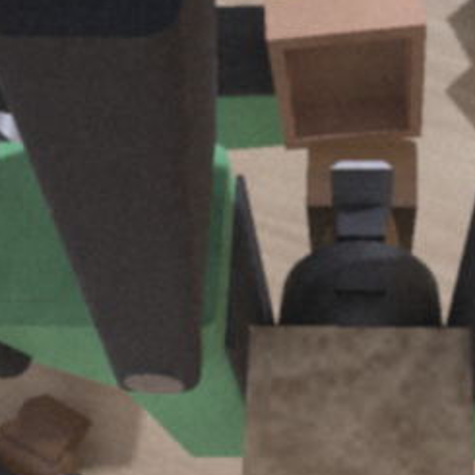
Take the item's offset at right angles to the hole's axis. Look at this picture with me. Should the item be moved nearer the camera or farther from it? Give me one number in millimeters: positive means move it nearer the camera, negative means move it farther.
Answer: +6.9 mm
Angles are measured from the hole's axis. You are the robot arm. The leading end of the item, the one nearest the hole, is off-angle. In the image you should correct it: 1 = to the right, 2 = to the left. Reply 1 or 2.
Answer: 2
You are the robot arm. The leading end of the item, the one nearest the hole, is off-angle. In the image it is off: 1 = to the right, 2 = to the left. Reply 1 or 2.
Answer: 1
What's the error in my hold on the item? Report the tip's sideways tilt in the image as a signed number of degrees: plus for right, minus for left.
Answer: 6°
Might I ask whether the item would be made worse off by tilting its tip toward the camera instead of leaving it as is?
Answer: Yes
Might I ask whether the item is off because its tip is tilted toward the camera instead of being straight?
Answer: Yes
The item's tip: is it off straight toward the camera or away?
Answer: Toward, by 6°.
